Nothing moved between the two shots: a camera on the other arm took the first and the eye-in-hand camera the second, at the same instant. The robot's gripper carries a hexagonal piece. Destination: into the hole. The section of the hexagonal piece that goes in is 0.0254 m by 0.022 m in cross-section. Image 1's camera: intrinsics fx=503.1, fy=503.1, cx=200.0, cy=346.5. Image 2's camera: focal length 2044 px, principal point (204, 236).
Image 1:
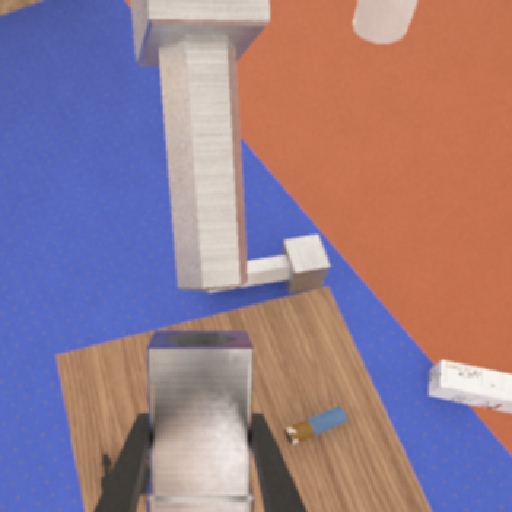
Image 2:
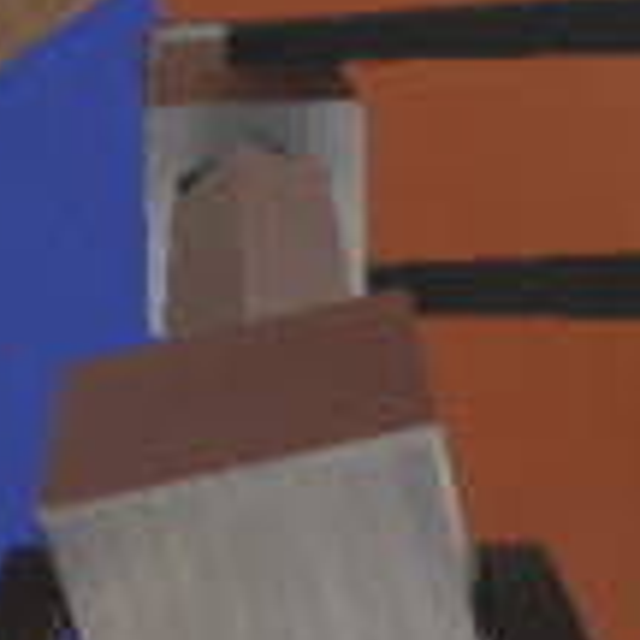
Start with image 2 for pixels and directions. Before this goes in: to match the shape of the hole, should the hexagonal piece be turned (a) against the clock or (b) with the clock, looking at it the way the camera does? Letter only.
b

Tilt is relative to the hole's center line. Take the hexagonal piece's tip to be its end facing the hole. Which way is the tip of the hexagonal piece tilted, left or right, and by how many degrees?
Right, 2 degrees

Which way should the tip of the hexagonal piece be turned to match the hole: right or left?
Left

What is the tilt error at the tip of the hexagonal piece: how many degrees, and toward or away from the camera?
4° toward the camera

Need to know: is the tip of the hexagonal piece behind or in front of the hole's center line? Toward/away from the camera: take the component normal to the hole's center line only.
in front

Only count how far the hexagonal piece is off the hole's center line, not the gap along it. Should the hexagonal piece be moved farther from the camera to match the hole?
Yes

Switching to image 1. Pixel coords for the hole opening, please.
(200, 338)

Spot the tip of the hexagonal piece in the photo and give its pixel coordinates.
(213, 287)

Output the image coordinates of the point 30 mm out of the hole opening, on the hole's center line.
(200, 253)

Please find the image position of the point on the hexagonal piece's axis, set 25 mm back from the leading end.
(208, 213)

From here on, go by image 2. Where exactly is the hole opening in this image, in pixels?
(255, 221)

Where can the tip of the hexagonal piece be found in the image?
(260, 225)

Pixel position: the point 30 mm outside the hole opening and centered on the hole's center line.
(263, 282)

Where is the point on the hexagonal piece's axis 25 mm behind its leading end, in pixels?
(263, 292)

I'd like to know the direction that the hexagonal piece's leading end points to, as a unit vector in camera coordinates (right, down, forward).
[0.01, -0.34, 0.94]

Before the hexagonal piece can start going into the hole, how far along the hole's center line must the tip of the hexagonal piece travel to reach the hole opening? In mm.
18.4 mm

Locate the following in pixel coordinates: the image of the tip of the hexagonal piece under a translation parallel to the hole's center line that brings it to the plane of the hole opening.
(255, 191)

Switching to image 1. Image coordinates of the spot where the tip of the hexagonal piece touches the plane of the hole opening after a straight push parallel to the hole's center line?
(213, 338)
